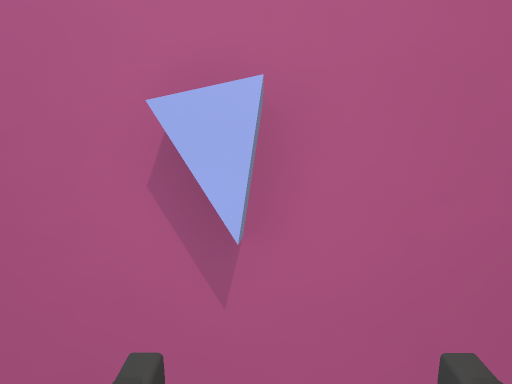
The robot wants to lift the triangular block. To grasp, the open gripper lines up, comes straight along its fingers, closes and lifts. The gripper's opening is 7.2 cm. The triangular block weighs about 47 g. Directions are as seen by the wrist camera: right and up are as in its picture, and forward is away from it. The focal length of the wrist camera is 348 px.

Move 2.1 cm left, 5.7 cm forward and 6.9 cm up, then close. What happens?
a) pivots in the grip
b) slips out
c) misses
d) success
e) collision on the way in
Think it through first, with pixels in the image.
Open fingertips: (150, 141) and (317, 139)
Their height above the table: 2.2 cm
Way in: clear.
The fingers overlap it by 1.4 cm from their tips.
Width at the pads: 3.4 cm
Once gripped, the pads press on it about 20° from head-on.
Weight: about 47 g
Center of mass: (220, 146)
The pads can hold that.
Answer: d

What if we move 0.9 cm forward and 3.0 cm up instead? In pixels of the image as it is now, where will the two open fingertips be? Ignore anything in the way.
(172, 248) and (421, 247)
